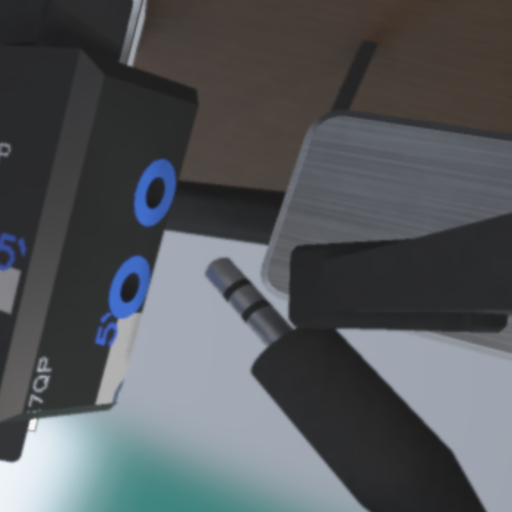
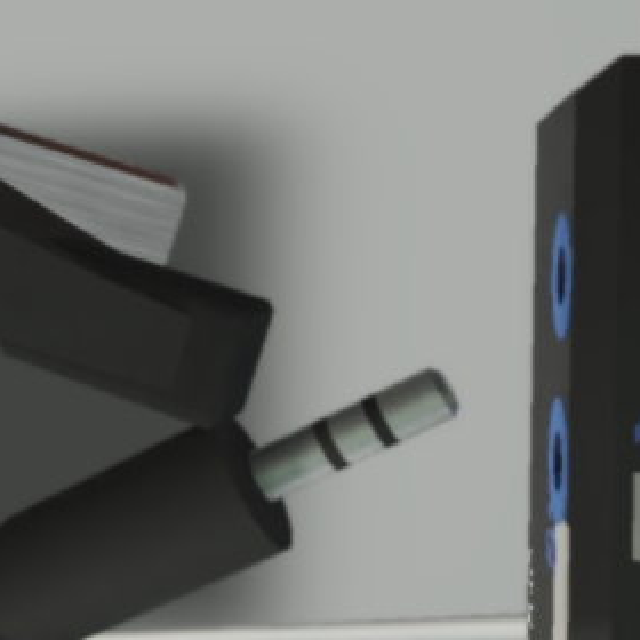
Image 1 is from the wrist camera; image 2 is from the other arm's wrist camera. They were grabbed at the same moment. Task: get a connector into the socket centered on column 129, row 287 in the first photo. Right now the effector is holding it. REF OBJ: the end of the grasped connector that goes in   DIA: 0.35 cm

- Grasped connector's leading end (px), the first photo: (215, 264)
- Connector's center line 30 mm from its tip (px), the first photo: (394, 466)
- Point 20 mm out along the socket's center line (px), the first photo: (286, 335)
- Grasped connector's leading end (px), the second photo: (449, 388)
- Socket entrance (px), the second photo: (558, 461)
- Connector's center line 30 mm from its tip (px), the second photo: (57, 572)
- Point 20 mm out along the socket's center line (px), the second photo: (248, 438)
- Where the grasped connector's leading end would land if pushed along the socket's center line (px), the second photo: (572, 395)
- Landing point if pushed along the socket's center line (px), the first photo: (164, 252)
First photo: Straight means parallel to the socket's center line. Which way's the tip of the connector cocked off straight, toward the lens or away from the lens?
Away
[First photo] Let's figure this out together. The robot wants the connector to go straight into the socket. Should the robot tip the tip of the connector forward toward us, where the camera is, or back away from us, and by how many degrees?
Forward toward us, 3 degrees.
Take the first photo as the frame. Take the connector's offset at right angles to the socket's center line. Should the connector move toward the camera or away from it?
toward
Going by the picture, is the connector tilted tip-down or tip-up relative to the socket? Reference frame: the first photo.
tip-up
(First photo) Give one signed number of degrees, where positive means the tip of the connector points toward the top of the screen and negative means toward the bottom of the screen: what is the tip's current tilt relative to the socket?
30
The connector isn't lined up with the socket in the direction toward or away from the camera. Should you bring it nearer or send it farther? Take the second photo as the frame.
Farther
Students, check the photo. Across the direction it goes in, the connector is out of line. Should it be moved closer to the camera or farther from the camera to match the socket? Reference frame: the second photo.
Farther
